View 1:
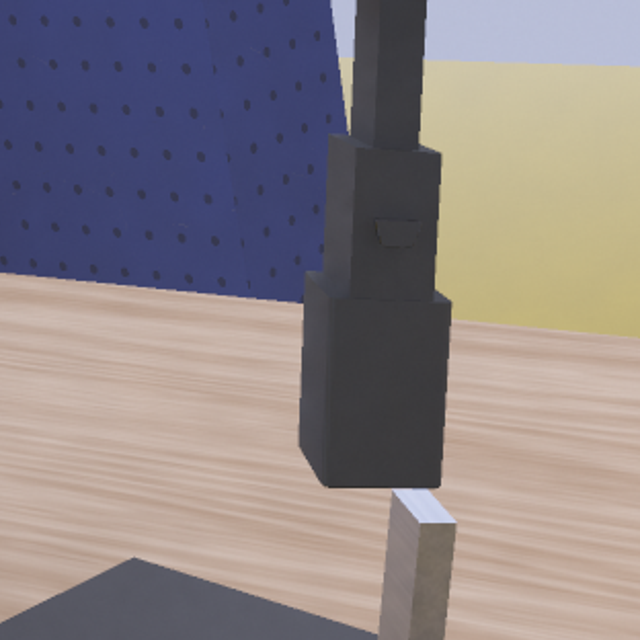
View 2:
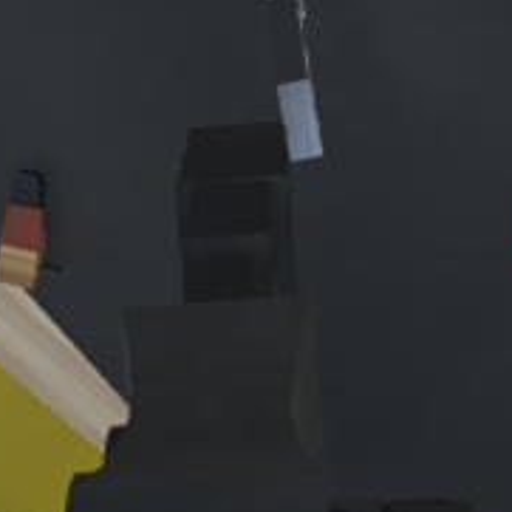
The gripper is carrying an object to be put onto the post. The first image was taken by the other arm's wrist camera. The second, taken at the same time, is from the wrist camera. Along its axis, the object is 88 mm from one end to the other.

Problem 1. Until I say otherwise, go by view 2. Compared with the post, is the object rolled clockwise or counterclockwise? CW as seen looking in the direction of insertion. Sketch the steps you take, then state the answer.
Across its leading end, its midline runs from x=193, y=199 to x=291, y=192
Matched to the post, that would run from x=194, y=205 to x=290, y=187
So it's rolled about 7° clockwise
Answer: clockwise
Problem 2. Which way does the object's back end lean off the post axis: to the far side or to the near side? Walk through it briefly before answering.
Leading end at x=242, y=196
50 mm back along its center line: x=228, y=369
If it were straight, that would be at x=241, y=410
The difference has a component of 40.4 px to the near side
At about 8.35 px/mm, that's 40.4 / 8.35 = 4.8 mm
Its back end leans asin(4.8 / 50) = 6° that way, so its leading end points to the far side
Answer: near side
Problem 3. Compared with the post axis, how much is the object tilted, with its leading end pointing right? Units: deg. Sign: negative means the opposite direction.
1
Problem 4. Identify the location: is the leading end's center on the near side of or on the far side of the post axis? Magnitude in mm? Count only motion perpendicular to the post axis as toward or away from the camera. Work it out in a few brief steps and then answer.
View 2: leading end at x=242, y=196, post at x=299, y=120
View 1: leading end at x=367, y=466, post at x=423, y=505
Let g be the gap along the axis, d the offset away from view 2's camera, and s the offset to the right in view 2
s ≈ -9.4 mm
In view 2 it looks 10.0 mm out along the axis: 0.39 g + 0.92 d + 0.06 s = 10.0
In view 1 it looks 4.1 mm out along the axis: 0.94 g - 0.33 d + 0.07 s = 4.1
Solving: g = 7.9 mm, d = 8.1 mm
Answer: far side, 8.1 mm
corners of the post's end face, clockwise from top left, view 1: x=391, y=489, x=427, y=489, x=457, y=522, x=420, y=523
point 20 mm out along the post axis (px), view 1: x=438, y=360
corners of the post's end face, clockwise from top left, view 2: x=276, y=85, x=308, y=79, x=322, y=155, x=291, y=161
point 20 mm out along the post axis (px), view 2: x=306, y=177
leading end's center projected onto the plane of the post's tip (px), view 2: x=242, y=173
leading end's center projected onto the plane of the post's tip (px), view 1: x=362, y=525
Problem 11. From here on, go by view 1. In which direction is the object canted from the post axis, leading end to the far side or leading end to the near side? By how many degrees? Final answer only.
near side, 5 degrees
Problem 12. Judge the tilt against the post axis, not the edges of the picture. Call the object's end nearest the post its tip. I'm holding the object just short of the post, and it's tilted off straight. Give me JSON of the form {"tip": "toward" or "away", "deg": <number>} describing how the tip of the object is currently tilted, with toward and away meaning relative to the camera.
{"tip": "toward", "deg": 5}
